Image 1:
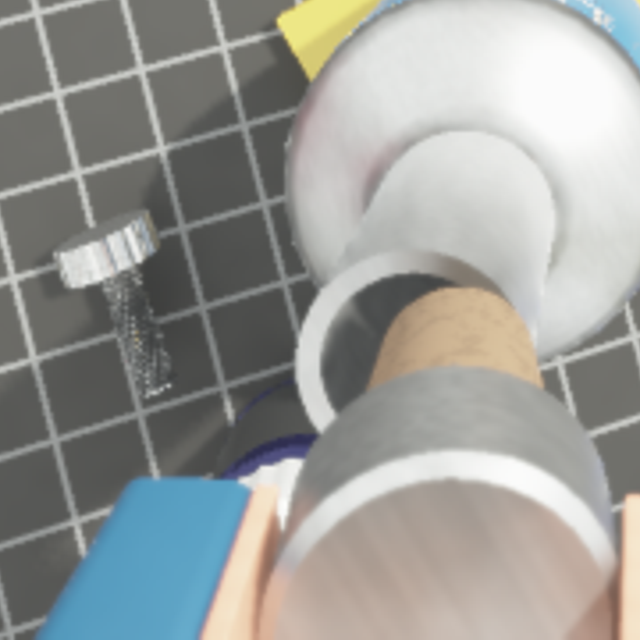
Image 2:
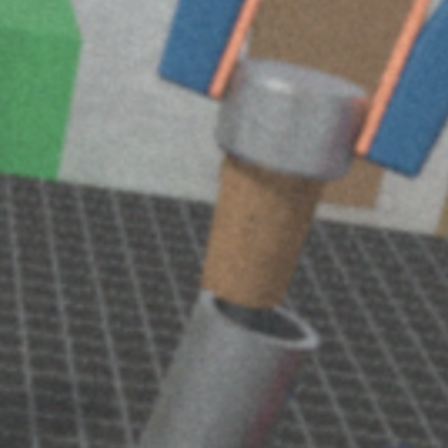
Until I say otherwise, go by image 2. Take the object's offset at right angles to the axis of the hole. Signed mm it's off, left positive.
4.3 mm

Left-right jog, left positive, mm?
-4.3 mm

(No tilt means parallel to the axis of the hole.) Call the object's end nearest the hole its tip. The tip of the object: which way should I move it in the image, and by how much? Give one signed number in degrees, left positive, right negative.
7°

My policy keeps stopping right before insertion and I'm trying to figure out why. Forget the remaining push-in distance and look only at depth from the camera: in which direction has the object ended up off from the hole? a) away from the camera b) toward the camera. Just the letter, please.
b

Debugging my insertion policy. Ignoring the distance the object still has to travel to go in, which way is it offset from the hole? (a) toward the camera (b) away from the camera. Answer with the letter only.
a

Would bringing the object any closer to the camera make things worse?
Yes
